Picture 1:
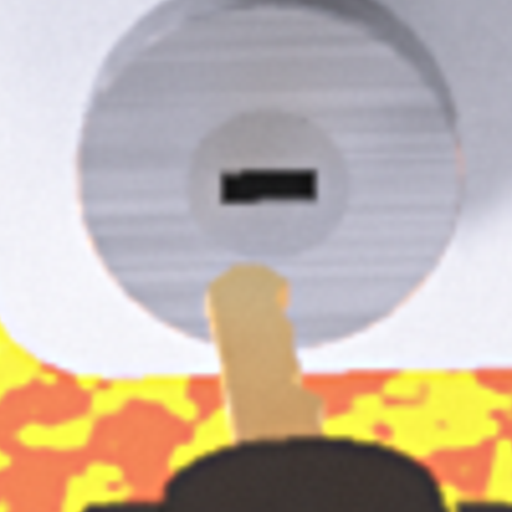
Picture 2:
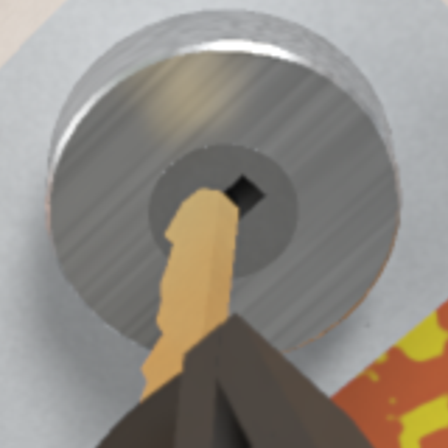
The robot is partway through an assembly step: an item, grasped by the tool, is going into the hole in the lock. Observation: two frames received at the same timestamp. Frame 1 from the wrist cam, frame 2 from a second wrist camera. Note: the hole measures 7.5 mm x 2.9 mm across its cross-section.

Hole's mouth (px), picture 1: [268, 186]
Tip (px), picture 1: [248, 276]
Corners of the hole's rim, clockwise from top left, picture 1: [219, 170], [316, 168], [317, 201], [220, 204]
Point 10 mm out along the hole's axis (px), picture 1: [266, 242]
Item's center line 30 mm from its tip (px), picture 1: [294, 486]
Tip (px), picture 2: [201, 204]
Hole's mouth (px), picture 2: [223, 213]
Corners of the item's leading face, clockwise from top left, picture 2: [182, 203], [200, 188], [219, 206], [201, 220]
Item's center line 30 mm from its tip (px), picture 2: [171, 430]
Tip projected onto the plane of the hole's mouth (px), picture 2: [199, 167]
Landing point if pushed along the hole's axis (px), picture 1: [250, 237]
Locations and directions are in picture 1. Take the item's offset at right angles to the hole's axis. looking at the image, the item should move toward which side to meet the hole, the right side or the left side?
the right side
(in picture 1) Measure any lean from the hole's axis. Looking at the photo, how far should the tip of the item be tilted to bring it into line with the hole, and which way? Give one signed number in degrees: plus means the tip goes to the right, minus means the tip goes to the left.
7°
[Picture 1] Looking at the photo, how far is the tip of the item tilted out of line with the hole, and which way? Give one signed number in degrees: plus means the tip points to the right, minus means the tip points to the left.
-7°
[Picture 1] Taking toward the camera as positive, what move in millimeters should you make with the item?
4.6 mm
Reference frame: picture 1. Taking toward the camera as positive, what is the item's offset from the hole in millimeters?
-4.6 mm
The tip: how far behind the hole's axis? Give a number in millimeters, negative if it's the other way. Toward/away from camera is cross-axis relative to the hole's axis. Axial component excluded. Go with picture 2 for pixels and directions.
-4.4
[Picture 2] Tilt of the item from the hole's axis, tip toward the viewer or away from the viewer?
Toward
